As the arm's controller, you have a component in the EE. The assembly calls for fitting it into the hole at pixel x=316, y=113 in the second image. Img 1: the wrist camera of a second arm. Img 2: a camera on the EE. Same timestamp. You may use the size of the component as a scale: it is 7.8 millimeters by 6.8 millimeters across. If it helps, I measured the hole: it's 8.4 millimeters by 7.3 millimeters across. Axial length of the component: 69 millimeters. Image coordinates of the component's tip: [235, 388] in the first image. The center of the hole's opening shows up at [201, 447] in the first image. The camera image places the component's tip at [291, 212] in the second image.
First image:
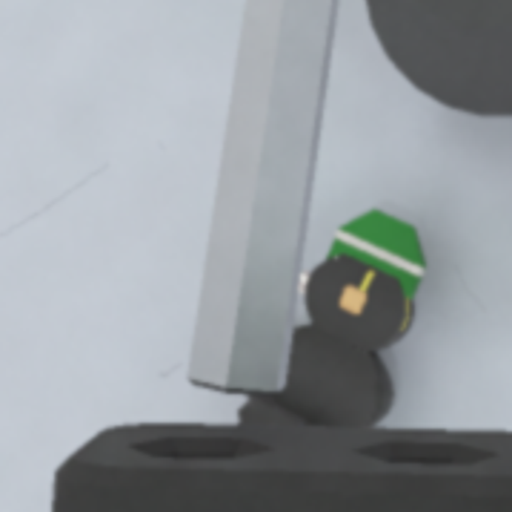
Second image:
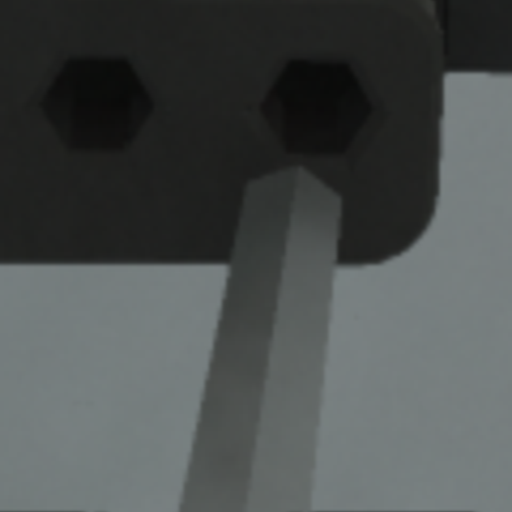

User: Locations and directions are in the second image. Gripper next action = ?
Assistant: Swing the component's tail end 6° right, pivoting on its tip. Roll it 23° clockwise, as seen from its tail end. Move the component 2.4 mm right and 5.8 mm toward the camera. Then push it straight in.
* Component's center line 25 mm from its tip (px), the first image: [284, 59]
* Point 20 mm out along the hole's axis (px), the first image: [216, 158]
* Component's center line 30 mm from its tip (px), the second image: [251, 470]
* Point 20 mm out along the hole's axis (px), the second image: [330, 254]
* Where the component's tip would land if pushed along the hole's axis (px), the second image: [289, 190]
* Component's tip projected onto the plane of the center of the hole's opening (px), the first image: [233, 435]
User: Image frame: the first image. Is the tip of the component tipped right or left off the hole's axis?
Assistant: Left
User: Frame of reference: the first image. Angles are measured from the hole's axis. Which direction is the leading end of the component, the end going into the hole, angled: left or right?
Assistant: left
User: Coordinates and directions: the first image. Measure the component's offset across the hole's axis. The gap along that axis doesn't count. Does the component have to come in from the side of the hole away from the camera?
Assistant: Yes
